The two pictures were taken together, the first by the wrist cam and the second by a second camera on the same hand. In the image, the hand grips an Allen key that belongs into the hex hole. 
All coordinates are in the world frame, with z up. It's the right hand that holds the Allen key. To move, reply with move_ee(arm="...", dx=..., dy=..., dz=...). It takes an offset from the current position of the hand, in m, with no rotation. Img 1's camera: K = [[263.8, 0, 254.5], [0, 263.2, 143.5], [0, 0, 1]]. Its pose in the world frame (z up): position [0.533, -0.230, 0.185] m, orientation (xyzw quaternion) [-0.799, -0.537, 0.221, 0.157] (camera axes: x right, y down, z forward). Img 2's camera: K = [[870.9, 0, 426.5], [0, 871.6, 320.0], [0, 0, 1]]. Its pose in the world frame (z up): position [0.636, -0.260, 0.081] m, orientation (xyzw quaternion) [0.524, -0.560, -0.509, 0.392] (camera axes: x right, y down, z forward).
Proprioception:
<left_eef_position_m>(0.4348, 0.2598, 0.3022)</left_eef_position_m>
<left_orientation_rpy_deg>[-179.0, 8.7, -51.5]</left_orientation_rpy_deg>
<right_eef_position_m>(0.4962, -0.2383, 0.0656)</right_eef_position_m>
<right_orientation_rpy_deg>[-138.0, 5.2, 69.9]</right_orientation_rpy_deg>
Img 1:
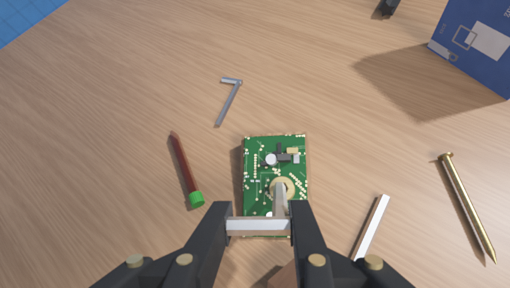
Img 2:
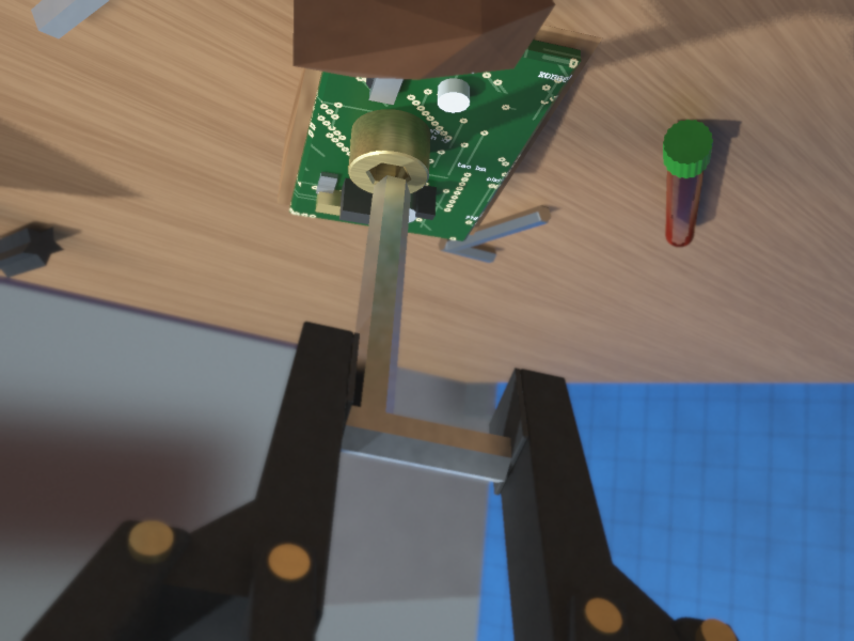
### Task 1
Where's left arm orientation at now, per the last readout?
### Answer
[-179.0, 8.7, -51.5]
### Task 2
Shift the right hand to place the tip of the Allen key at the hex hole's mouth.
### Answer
move_ee(arm="right", dx=0.0009, dy=0.0009, dz=-0.0024)
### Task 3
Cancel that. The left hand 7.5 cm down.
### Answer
move_ee(arm="left", dx=0.0000, dy=0.0000, dz=-0.0750)
